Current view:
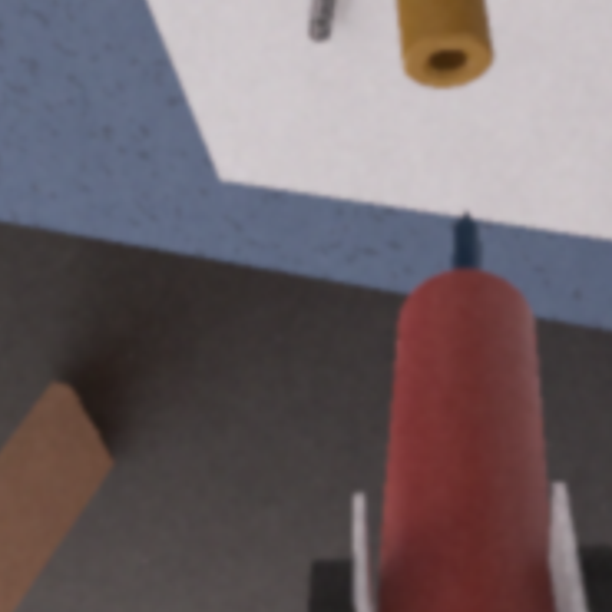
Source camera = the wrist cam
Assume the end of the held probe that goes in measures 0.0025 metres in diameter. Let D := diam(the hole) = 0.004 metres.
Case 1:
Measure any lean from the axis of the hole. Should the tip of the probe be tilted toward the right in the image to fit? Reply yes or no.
no
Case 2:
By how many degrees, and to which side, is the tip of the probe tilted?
3° to the right
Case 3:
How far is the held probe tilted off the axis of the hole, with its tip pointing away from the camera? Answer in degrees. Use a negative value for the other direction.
33
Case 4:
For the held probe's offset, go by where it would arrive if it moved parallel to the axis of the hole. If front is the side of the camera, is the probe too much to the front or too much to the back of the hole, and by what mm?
Too much to the back, 1.2 mm.
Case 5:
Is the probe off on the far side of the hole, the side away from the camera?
Yes
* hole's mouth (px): (448, 64)
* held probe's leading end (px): (466, 212)
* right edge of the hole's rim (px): (468, 61)
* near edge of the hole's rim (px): (447, 52)
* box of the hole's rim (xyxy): [428, 52, 468, 76]
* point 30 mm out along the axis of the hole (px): (483, 343)
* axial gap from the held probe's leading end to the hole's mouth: 16.2 mm
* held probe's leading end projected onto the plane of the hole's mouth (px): (448, 71)
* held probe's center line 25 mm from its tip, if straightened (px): (499, 472)
